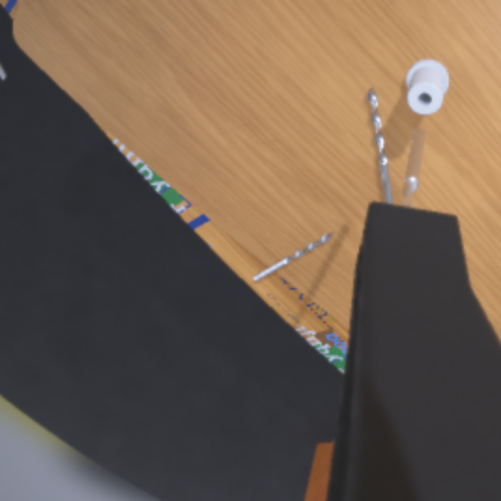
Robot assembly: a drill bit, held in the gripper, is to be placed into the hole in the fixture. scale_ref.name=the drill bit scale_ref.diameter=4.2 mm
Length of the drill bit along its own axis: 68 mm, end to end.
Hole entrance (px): (424, 99)
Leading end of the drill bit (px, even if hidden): (419, 133)
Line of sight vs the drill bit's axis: 29°
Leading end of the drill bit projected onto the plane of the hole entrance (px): (425, 97)
